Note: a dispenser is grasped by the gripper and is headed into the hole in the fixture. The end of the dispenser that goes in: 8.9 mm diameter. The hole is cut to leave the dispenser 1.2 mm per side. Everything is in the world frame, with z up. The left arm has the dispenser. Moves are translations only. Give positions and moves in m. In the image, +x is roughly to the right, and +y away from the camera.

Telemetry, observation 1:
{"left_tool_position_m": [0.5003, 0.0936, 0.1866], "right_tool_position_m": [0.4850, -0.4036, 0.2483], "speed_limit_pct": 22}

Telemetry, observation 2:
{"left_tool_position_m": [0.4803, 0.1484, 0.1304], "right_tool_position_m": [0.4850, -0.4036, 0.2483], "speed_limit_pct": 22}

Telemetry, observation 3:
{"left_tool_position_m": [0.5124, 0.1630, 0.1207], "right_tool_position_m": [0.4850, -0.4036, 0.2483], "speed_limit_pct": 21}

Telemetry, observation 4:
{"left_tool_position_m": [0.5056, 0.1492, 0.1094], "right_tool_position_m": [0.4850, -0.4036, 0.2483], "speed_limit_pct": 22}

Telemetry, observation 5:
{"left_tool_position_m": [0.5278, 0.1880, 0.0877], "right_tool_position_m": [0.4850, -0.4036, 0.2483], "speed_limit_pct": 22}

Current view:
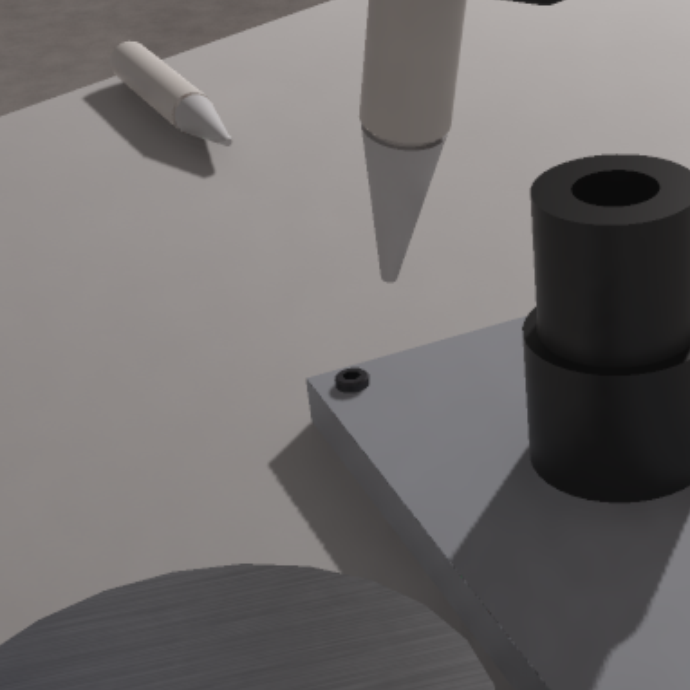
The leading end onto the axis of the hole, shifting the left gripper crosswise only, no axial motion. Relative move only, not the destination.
[0.0263, 0.0311, 0.0000]
